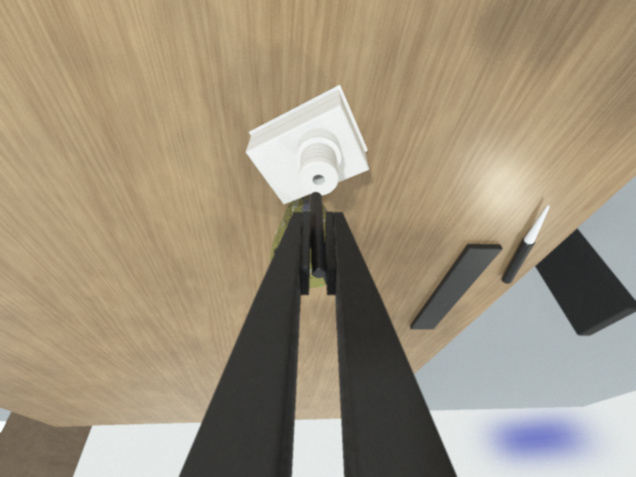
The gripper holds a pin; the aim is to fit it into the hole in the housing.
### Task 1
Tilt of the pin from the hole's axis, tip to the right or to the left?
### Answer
Left

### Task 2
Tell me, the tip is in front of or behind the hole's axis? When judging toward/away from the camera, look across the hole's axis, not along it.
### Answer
In front

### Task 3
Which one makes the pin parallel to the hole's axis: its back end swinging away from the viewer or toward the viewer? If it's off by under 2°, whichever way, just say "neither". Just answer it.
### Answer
neither

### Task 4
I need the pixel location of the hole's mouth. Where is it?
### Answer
[318, 180]

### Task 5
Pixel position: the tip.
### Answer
[315, 195]

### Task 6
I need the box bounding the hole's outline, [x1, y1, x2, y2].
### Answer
[312, 174, 325, 185]

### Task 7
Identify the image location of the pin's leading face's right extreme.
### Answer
[321, 195]

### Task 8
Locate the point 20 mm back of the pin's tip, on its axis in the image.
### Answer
[317, 233]

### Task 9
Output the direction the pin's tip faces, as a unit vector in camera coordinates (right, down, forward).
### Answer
[-0.03, -0.71, 0.70]

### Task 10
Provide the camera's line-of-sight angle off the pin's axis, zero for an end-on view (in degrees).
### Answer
38°

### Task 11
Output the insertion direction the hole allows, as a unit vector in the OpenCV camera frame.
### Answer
[0.00, -0.70, 0.71]

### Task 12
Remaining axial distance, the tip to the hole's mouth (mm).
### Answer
12.9 mm

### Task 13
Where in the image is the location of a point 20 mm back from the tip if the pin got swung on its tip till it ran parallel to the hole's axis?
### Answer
[315, 233]

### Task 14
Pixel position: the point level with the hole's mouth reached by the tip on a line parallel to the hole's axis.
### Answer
[315, 176]
